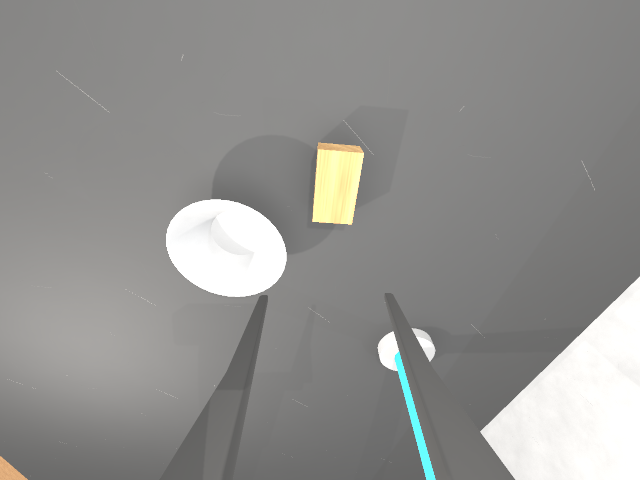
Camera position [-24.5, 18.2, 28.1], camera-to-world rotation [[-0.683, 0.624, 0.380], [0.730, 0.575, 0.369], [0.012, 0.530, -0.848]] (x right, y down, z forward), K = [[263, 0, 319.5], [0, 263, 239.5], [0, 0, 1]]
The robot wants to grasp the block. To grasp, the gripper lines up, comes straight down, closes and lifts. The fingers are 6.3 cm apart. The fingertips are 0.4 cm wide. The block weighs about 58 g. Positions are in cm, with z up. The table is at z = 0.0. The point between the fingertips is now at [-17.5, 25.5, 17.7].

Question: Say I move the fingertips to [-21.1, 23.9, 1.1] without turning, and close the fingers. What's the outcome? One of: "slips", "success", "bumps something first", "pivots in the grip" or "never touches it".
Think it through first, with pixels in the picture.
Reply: Open fingertips: [303, 150] and [366, 149]
Their height above the table: 1.1 cm
Way in: clear.
The fingers overlap it by 1.9 cm from their tips.
Width at the pads: 4.3 cm
Once gripped, the pads press on it head-on.
Weight: about 58 g
Center of mass: [335, 184], 3.6 cm horizontally from the middle of where it's gripped
The pads can hold that.
Answer: success
